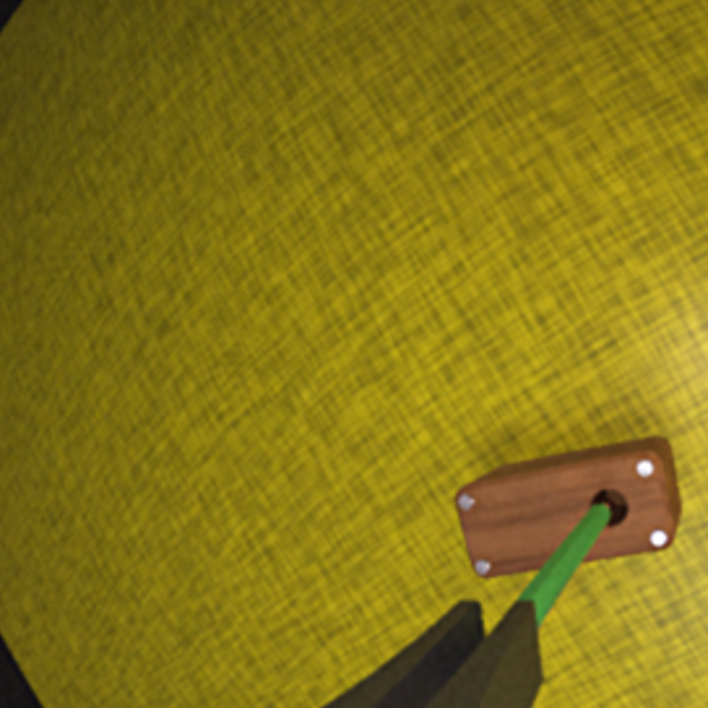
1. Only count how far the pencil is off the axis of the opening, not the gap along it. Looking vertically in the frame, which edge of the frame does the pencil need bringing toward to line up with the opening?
The bottom edge

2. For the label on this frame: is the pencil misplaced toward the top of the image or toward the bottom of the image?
Top
